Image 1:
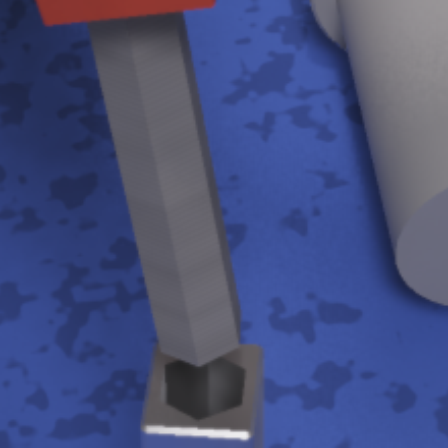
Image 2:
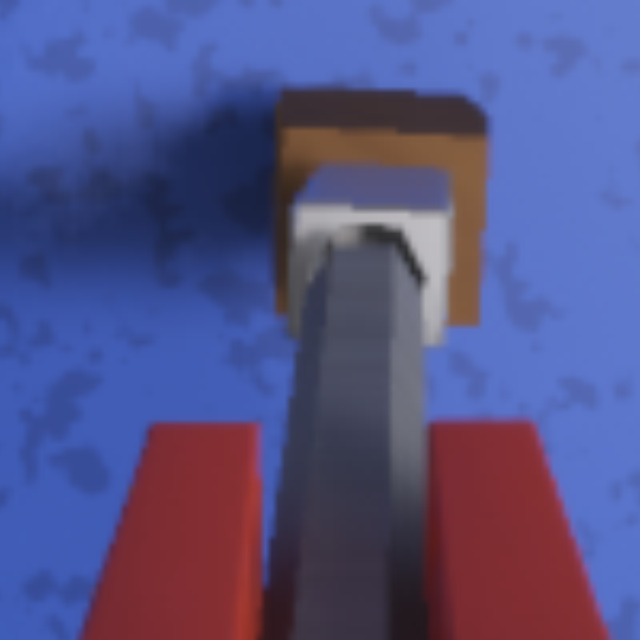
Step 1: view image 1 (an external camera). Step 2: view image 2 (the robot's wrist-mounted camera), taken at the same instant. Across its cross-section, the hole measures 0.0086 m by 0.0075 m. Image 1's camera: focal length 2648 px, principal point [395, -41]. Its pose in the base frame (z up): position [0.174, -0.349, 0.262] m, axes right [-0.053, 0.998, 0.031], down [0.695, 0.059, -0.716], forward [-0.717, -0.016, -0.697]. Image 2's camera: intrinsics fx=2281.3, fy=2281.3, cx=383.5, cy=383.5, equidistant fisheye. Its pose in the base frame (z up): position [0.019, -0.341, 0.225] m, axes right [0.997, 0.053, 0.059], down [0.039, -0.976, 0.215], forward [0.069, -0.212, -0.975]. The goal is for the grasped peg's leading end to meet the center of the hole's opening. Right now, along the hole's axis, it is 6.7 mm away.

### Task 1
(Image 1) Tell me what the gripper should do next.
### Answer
Swing the grasped peg's tail end 7° to the right, pivoting on its tip. Twist it 3° clockwise, as seen from its tail end. Then push it straight in.
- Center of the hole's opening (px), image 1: [203, 384]
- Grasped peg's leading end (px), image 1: [201, 333]
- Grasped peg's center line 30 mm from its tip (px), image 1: [150, 90]
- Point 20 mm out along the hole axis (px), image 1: [200, 227]
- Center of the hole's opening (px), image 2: [368, 276]
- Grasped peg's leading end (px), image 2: [363, 293]
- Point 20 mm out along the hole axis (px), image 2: [353, 328]
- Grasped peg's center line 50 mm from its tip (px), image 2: [346, 604]
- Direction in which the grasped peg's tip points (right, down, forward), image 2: [0.01, -0.33, 0.94]
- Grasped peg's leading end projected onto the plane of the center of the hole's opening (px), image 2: [368, 277]
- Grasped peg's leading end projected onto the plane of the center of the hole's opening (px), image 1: [202, 384]

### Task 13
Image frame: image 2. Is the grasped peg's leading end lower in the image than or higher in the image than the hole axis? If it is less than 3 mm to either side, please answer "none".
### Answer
none

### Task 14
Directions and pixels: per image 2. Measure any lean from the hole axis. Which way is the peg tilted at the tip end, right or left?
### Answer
Left

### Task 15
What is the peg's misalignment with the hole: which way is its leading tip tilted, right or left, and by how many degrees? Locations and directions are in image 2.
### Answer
Left, 2 degrees

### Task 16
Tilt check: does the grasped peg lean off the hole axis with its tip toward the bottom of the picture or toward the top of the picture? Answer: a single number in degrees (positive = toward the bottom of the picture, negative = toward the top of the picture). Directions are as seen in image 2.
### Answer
-7

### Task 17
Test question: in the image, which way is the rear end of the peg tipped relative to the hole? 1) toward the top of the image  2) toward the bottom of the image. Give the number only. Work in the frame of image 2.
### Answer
2
